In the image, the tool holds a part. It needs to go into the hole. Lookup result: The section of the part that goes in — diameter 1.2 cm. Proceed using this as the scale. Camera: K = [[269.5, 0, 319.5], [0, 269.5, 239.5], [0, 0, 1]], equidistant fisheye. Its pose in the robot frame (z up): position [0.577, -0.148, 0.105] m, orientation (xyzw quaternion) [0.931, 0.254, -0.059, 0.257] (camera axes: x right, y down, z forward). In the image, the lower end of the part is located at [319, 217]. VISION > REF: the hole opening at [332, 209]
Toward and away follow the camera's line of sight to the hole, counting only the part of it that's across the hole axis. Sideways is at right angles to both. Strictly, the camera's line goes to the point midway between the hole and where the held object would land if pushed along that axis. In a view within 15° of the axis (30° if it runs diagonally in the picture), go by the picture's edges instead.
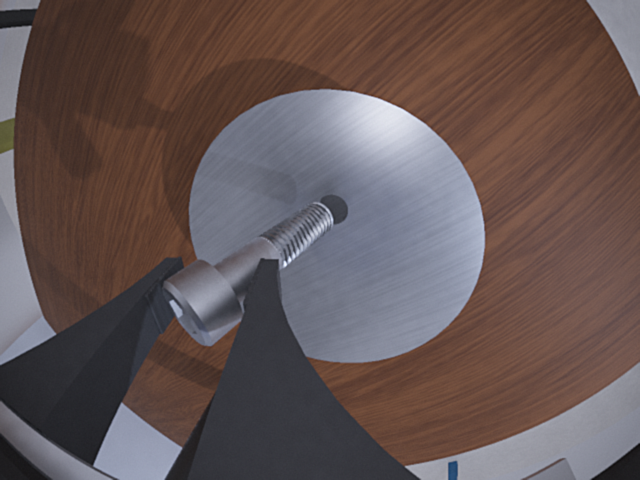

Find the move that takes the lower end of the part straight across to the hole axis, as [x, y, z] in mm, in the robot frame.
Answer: [2.6, 0.2, 0.0]

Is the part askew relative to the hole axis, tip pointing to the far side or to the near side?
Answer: Near side

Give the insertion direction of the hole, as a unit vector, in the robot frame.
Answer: [0.00, 0.00, -1.00]

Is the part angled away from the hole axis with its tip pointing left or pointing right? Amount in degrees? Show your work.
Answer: Tip at [319, 217]
50 mm back along its center line: [203, 302]
If it were straight, that would be at [258, 313]
The difference has a component of 59.3 px left
At about 4.53 px/mm, that's 59.3 / 4.53 = 13.1 mm
Its rear end leans asin(13.1 / 50) = 15° that way, so its tip points right
Final answer: 15° right

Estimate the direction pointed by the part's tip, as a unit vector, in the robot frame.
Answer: [0.27, 0.23, -0.94]
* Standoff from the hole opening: 10.6 mm
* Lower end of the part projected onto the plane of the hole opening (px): [326, 206]
